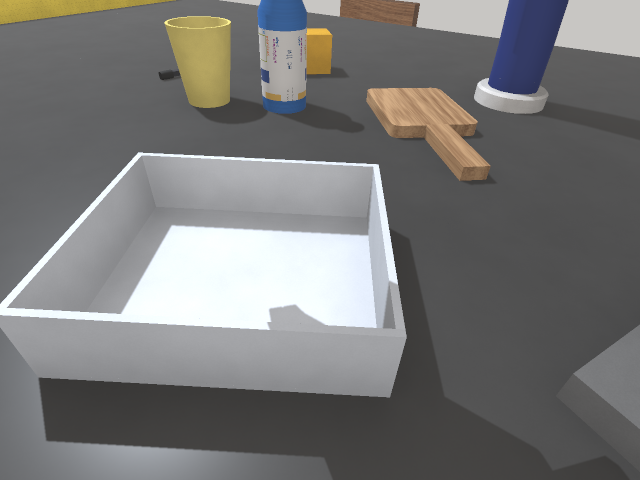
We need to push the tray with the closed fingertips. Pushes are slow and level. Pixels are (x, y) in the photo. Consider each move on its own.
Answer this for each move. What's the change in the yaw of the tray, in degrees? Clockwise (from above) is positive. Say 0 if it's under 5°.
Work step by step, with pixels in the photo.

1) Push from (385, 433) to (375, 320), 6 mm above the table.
Center of mass: (241, 261)
Looking along the push, its line passes 81 mm right of the center of mass.
Pushing on the right turns it counterclockwise.
Answer: -19

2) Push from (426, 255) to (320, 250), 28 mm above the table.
Center of mass: (241, 261)
The line of the push goes through the center of mass.
That leaves almost no lever to turn it.
Answer: 0

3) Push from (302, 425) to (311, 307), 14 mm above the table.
Center of mass: (241, 261)
Looking along the push, its line passes 45 mm right of the center of mass.
Pushing on the right turns it counterclockwise.
Answer: -18

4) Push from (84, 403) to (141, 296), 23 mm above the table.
Center of mass: (241, 261)
Looking along the push, its line passes 43 mm left of the center of mass.
Pushing on the left turns it clockwise.
Answer: 13

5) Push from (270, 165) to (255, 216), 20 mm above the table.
Center of mass: (241, 261)
Looking along the push, its line passes 2 mm left of the center of mass.
That leaves almost no lever to turn it.
Answer: 0
